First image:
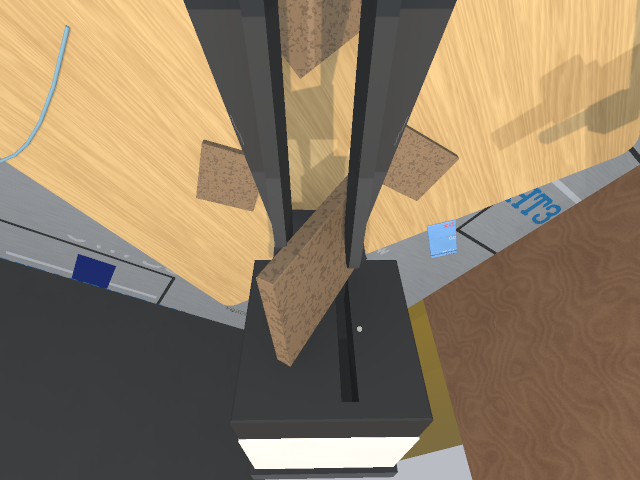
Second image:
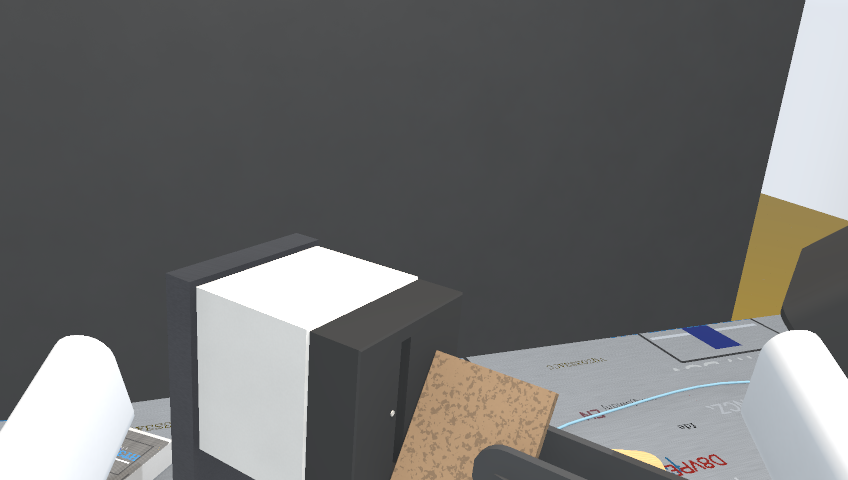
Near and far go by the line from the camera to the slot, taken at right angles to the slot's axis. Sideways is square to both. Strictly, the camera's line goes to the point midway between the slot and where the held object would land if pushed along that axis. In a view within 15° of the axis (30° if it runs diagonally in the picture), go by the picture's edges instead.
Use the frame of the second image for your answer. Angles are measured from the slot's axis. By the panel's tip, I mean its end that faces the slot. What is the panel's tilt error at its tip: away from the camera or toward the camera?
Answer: The tip is off by 3° toward the camera.
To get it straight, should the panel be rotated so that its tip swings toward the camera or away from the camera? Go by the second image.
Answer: Away from the camera
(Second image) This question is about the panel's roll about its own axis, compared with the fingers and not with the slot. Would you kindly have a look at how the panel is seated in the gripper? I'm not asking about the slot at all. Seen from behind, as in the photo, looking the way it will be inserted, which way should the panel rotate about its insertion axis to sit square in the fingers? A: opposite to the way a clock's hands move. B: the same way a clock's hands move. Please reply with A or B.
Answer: A
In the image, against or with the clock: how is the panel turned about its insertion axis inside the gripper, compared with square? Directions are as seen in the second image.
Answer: with the clock
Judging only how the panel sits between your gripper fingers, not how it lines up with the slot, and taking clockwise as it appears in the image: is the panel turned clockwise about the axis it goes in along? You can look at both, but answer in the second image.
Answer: Yes
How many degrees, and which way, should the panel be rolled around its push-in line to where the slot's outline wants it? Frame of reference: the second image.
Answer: 31° counterclockwise.
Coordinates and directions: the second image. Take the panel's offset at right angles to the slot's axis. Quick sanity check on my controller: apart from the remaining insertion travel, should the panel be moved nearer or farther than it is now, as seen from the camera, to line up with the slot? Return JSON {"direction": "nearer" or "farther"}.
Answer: {"direction": "nearer"}
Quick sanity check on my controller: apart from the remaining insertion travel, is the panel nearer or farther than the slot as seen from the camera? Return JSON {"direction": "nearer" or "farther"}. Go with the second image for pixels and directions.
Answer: {"direction": "farther"}
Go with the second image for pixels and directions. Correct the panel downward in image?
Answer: No
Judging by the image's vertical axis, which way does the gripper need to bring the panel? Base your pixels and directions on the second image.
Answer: Up
